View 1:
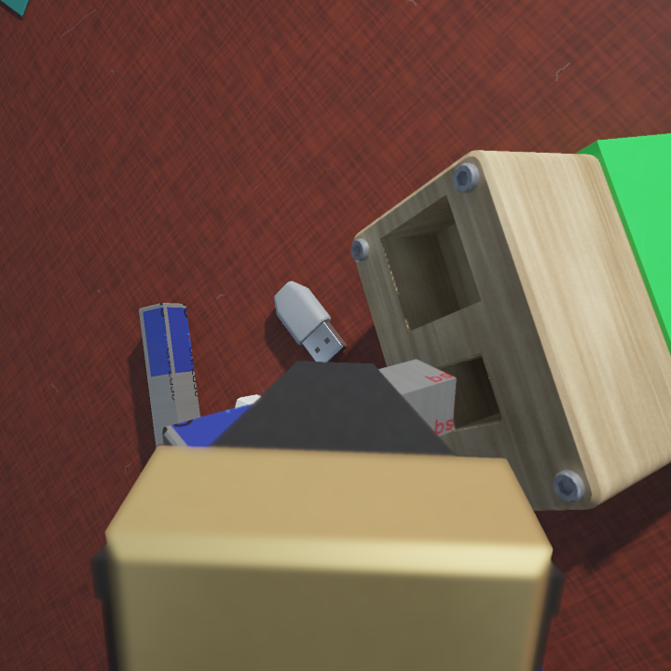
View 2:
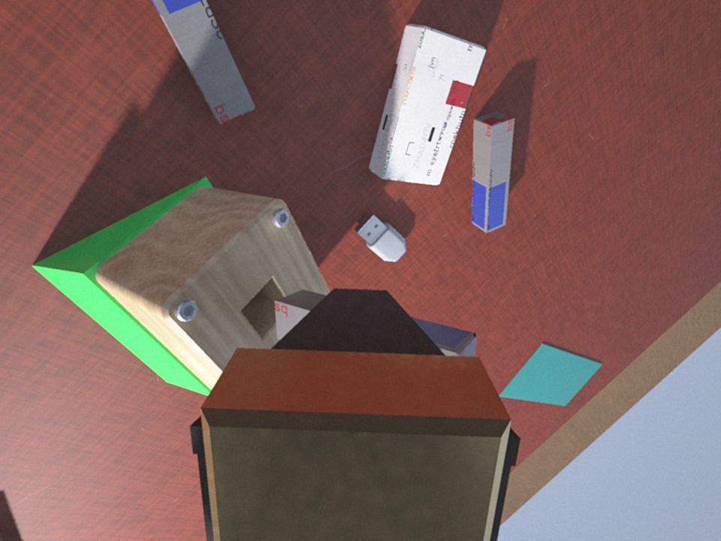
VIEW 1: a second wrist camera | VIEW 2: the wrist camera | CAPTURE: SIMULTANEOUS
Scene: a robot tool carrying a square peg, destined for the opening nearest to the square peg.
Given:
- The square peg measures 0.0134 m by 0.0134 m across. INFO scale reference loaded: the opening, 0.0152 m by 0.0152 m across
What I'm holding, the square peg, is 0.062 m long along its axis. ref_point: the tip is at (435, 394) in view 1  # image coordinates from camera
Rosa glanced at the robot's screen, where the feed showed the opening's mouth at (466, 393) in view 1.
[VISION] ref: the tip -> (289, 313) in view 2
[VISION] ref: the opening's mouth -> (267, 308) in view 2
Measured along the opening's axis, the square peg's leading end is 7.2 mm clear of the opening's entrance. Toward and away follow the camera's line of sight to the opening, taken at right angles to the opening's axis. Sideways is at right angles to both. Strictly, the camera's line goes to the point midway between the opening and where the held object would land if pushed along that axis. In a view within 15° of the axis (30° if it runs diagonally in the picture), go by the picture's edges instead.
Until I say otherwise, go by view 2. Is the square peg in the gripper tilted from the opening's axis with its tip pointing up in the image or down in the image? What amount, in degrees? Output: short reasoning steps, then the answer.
Tip at (289, 313)
10 mm back along its center line: (311, 319)
If it were straight, that would be at (310, 321)
The difference has a component of 2.1 px up in the image
At about 3.12 px/mm, that's 2.1 / 3.12 = 0.7 mm
Its back end leans asin(0.7 / 10) = 4° that way, so its tip points down in the image
Final answer: down, 4°

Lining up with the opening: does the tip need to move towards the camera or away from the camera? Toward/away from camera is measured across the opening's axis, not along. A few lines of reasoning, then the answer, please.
View 2: tip at (289, 313), opening at (267, 308)
View 1: tip at (435, 394), opening at (466, 393)
Let g be the gap along the axis, d the offset away from view 2's camera, and s the offset downward in view 2
s ≈ -1.4 mm
In view 2 it looks 7.1 mm out along the axis: 0.7 g + 0.71 d = 7.1
In view 1 it looks -2.1 mm across the axis (down is positive): -0.92 d - 0.38 s = -2.1
Solving: g = 7.2 mm, d = 2.9 mm
Final answer: towards

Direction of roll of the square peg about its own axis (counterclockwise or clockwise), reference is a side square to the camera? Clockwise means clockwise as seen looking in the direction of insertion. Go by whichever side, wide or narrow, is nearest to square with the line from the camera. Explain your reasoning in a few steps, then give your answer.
Across its tip, its midline runs from (288, 296) to (290, 329)
Square to the camera, that would run from (294, 295) to (283, 330)
So it's rolled about 30° counterclockwise
Final answer: counterclockwise

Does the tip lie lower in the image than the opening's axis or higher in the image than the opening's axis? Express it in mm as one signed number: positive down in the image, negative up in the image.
-1.4

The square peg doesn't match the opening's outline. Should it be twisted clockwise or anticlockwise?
anticlockwise

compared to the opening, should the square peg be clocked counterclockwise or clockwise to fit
counterclockwise

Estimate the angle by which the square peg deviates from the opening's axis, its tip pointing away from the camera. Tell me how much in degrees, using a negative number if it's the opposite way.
-1

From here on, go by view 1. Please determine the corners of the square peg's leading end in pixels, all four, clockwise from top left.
(419, 361), (456, 378), (452, 427), (417, 407)

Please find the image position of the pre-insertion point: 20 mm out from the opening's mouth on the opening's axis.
(404, 413)

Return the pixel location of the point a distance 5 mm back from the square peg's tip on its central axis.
(419, 399)

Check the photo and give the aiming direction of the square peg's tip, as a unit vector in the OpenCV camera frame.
[0.84, -0.18, 0.52]

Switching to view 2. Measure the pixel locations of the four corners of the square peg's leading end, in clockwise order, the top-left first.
(274, 301), (300, 291), (302, 323), (276, 336)

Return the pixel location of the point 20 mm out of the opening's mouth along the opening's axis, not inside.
(309, 326)

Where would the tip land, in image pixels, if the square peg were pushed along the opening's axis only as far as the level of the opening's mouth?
(274, 307)

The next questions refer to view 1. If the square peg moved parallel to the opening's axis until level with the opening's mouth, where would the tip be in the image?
(456, 387)

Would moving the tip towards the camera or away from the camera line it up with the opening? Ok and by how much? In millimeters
towards, 2.4 mm
